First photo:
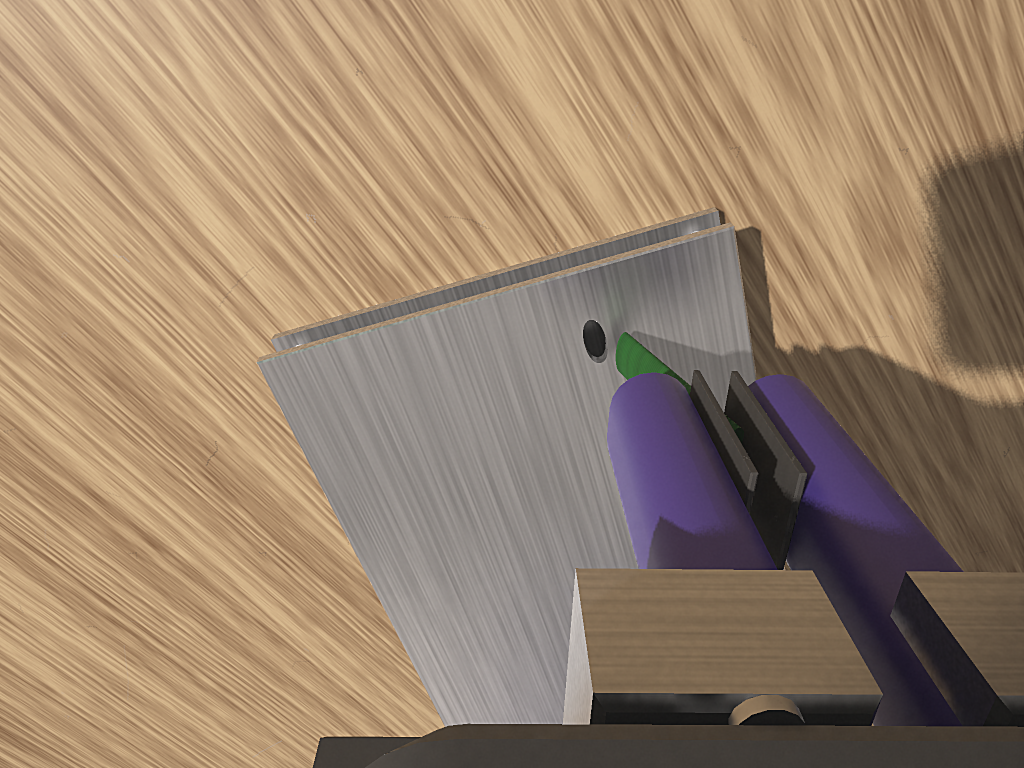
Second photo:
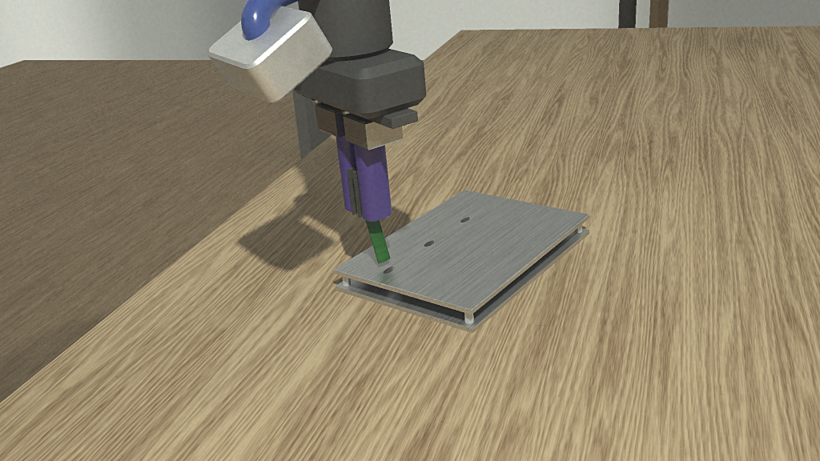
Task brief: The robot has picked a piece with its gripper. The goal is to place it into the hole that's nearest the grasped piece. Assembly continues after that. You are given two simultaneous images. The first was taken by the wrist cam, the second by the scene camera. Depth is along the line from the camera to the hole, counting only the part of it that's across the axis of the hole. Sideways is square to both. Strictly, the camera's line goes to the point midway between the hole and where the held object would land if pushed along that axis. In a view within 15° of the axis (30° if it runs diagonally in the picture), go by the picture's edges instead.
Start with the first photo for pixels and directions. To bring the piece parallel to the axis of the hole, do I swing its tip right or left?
right
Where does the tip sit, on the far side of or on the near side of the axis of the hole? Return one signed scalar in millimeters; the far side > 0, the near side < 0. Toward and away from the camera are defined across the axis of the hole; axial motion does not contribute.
2
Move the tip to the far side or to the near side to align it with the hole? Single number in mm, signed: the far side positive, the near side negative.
-2
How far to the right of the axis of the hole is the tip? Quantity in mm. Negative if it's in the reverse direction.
5
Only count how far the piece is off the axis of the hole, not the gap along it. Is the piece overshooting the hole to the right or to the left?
right
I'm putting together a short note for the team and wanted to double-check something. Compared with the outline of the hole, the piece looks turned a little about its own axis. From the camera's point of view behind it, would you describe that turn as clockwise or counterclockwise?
Clockwise
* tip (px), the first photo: (623, 352)
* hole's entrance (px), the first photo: (595, 341)
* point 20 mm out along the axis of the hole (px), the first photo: (608, 386)
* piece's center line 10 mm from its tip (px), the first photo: (643, 371)
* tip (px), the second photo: (384, 260)
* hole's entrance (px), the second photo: (389, 270)
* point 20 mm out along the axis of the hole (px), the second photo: (386, 241)
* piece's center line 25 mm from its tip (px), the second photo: (373, 223)
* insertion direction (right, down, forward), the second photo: [0.07, 0.91, 0.41]
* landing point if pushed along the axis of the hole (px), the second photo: (384, 266)
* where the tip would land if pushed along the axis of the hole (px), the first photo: (620, 344)
